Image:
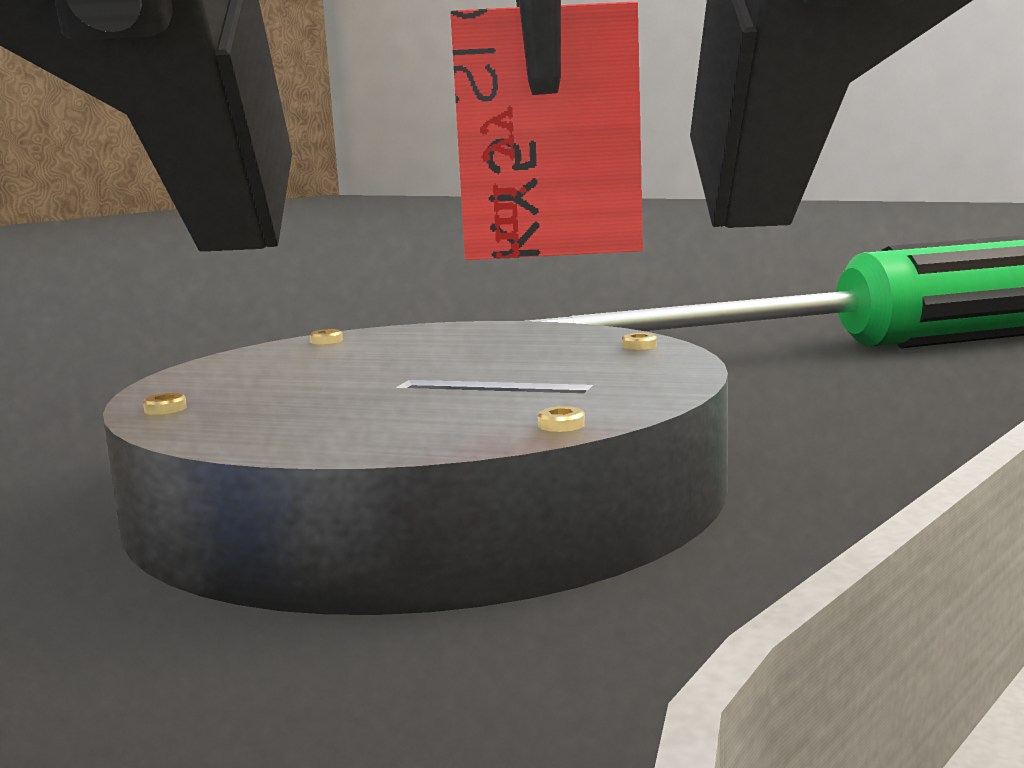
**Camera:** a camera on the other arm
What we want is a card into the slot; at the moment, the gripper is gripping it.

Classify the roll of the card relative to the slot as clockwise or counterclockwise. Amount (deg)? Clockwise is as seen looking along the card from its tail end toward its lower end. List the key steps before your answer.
Across its lower end, its midline runs from (465, 259) to (641, 250)
Matched to the slot, that would run from (470, 256) to (641, 254)
So it's rolled about 19° counterclockwise
Answer: Counterclockwise, 19°

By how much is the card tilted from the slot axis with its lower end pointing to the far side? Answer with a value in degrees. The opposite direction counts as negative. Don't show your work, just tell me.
0

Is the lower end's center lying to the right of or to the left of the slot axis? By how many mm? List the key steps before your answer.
Lower end at (553, 255), slot at (492, 386)
Gap along the axis ≈ 16.6 mm
Pushed straight in, it lands at (558, 374)
Its miss has a component of 66.0 px right
Scale that way ≈ 7.31 px/mm
Offset = 66.0 / 7.31 = 9.0 mm
Answer: Right, 9.0 mm

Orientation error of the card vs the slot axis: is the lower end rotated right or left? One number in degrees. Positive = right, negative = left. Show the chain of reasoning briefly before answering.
Lower end at (553, 255)
20 mm back along its center line: (547, 102)
If it were straight, that would be at (547, 102)
The difference has a component of 0.0 px right
At about 7.62 px/mm, that's 0.0 / 7.62 = 0.0 mm
Its tail end leans asin(0.0 / 20) = 0° that way
Answer: 0

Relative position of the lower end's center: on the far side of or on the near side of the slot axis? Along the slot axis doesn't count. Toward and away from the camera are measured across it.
Far side
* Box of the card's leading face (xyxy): [465, 249, 643, 260]
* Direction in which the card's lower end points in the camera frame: [0.05, 0.97, 0.23]
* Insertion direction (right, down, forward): [0.05, 0.97, 0.23]
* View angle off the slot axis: 77°
